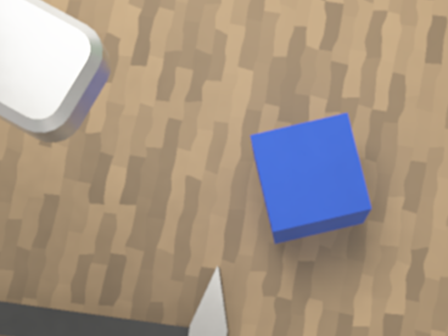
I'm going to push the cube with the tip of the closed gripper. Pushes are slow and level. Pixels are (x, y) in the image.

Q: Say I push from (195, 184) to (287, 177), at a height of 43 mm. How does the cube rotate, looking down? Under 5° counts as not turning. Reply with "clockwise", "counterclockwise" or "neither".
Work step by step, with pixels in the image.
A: In the image, it goes mostly right.
The center of mass is at (309, 181). Projected to the push's height, it's at (310, 176).
The push's line passes through the center of mass.
Pushing right, through the center of mass, slides it with almost no turn.
Answer: neither
